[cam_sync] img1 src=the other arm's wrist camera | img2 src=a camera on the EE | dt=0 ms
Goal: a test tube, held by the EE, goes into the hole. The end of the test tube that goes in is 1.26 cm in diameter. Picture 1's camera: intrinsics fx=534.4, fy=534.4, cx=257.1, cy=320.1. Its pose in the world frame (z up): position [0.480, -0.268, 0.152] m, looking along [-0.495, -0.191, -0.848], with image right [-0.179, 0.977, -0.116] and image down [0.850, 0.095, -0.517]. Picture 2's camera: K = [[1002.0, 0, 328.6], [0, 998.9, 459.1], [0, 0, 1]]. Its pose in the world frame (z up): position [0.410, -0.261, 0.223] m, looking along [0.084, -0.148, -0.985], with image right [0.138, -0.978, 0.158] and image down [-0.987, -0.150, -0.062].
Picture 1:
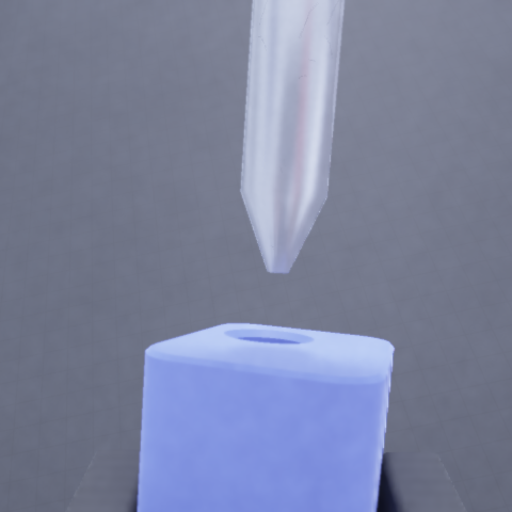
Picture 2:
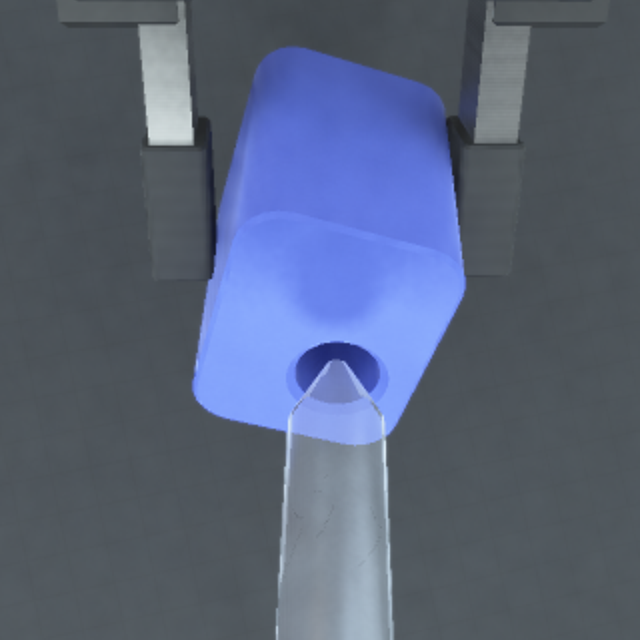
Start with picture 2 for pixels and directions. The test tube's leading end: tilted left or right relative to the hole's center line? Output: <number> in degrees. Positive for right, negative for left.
0

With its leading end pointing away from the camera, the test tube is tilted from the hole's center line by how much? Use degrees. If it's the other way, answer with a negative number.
2

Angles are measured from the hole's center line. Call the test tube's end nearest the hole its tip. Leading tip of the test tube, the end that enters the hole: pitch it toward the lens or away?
Toward the lens

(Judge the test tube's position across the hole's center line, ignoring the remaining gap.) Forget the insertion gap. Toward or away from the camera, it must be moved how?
Away from the camera

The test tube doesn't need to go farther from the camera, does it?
Yes, it does.
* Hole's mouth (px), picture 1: (269, 336)
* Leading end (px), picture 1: (277, 272)
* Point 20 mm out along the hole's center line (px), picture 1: (277, 221)
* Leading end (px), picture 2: (336, 368)
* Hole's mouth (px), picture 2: (337, 379)
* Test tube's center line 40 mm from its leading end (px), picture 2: (334, 606)
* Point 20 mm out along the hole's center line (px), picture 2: (335, 477)
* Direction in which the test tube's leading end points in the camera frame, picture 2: [0.01, -0.73, 0.69]
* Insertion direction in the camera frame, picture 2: [0.01, -0.75, 0.66]
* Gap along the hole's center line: 11.6 mm
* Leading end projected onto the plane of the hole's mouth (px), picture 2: (337, 313)
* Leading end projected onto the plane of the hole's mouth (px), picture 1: (271, 348)

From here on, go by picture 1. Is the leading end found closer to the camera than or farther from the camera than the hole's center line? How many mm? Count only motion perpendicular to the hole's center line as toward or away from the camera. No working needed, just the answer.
Closer, 13.4 mm

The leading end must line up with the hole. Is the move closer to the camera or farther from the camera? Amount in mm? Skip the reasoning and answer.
Farther, 13.4 mm
